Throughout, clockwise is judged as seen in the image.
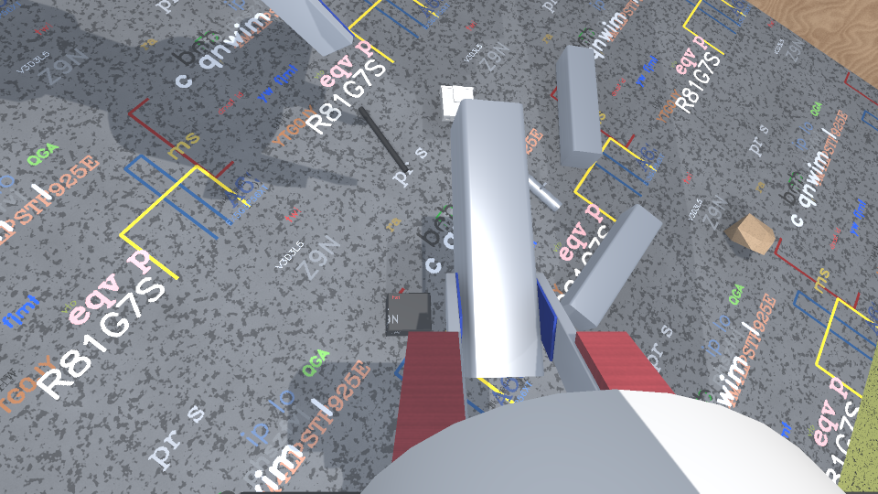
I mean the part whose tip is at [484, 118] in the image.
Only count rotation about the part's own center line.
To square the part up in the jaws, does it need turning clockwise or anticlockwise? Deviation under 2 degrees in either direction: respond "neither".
Anticlockwise
